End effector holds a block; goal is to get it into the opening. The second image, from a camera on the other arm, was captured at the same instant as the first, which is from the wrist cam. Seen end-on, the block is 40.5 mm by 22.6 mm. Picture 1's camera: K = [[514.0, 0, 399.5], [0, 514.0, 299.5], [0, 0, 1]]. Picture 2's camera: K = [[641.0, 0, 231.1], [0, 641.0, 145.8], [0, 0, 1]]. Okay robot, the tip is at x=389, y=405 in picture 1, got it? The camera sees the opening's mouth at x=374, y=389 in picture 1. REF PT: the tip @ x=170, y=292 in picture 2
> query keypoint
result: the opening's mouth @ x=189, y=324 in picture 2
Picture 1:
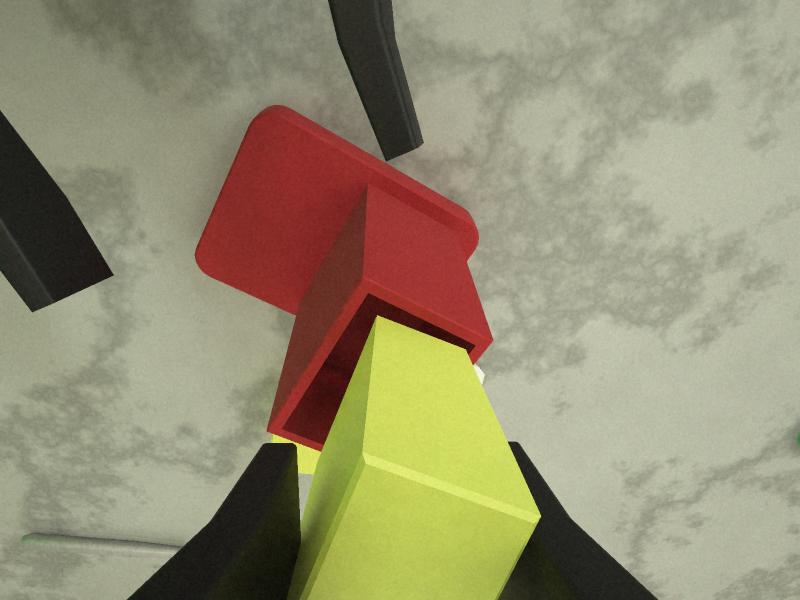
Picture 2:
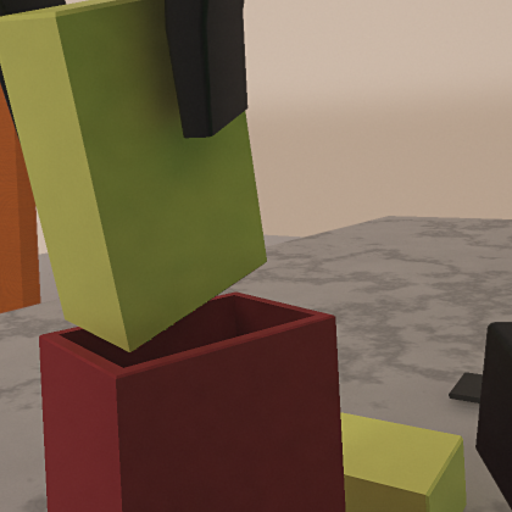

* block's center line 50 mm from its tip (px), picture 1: x=388, y=545
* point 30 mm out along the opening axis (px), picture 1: x=373, y=483
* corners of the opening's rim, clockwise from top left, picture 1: x=368, y=292, x=476, y=345, x=379, y=466, x=281, y=429
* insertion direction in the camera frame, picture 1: [-0.04, -0.50, 0.86]
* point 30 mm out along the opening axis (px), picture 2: x=182, y=189
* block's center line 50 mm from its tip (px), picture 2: x=127, y=71
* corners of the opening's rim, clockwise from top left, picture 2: x=58, y=334, x=234, y=295, x=315, y=315, x=123, y=368
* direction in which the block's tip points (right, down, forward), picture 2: [0.15, 0.95, 0.28]
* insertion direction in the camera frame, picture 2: [0.05, 1.00, -0.01]
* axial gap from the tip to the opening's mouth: 7.2 mm
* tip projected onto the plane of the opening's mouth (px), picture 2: x=172, y=324
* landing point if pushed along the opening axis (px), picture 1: x=389, y=386
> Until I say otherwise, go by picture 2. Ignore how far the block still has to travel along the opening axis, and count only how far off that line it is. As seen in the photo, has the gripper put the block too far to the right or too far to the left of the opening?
It has put it too far to the left.
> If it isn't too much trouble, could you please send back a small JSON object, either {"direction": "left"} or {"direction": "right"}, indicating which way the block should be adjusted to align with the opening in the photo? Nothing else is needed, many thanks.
{"direction": "right"}
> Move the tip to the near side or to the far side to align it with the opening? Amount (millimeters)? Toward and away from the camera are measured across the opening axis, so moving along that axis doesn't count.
near side, 1.0 mm
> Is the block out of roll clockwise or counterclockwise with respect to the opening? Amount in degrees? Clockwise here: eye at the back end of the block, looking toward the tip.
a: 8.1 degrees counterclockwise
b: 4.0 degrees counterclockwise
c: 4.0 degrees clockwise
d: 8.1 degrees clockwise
a
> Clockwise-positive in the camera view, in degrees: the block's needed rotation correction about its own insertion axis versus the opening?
8.1°
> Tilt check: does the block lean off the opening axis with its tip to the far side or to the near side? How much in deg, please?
far side, 16.2 degrees
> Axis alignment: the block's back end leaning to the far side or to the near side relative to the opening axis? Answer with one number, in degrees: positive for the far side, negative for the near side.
-16.2
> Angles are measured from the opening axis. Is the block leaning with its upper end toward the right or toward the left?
Its upper end is leaning toward the left.
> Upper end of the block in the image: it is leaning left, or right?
left
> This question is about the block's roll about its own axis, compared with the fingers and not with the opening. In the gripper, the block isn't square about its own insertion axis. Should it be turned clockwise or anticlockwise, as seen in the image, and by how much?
anticlockwise, 21.9°
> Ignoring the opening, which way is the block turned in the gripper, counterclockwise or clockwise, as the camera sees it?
It's turned clockwise in the gripper.
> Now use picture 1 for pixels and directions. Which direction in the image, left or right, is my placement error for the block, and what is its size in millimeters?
Right, 3.7 mm
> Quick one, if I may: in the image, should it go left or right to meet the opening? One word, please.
left
